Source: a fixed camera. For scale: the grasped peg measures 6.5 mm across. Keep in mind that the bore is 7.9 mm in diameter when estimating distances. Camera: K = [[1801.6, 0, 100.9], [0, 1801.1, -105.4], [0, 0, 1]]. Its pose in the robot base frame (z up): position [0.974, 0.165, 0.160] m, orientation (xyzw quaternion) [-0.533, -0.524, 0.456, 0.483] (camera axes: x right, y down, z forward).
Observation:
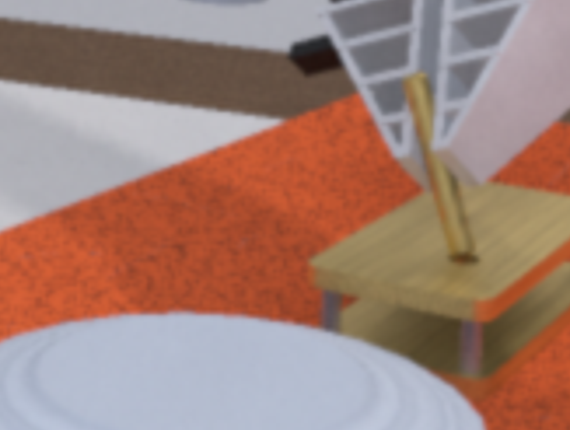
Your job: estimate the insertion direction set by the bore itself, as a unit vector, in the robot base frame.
[0.00, 0.00, -1.00]
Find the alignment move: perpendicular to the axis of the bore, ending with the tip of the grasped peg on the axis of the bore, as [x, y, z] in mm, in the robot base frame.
[0.0, 0.0, 0.0]
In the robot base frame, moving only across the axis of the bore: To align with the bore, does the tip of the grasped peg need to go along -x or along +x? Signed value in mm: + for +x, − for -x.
0
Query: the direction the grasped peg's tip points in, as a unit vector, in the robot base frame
[0.23, 0.26, -0.94]
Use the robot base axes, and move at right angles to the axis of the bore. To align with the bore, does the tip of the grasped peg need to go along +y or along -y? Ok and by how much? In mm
0 mm
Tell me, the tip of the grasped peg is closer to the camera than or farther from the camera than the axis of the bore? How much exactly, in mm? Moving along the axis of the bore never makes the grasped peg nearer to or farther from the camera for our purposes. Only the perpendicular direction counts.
Unclear from this view: probably between 4 mm closer and 8 mm farther. A closer look or another angle would help.
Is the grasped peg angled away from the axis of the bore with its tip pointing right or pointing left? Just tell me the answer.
right
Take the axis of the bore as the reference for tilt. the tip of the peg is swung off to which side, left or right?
right
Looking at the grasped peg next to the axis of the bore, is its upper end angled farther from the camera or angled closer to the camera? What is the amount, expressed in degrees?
9 degrees farther
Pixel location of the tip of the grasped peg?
(464, 255)
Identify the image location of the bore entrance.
(464, 259)
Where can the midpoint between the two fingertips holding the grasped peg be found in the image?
(437, 171)
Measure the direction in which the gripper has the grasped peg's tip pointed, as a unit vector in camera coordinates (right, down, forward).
[0.25, 0.96, -0.11]
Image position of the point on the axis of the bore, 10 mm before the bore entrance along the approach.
(466, 218)
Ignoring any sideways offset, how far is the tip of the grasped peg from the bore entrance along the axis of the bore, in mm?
1 mm
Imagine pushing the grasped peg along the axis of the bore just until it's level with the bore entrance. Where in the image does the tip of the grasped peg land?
(464, 259)
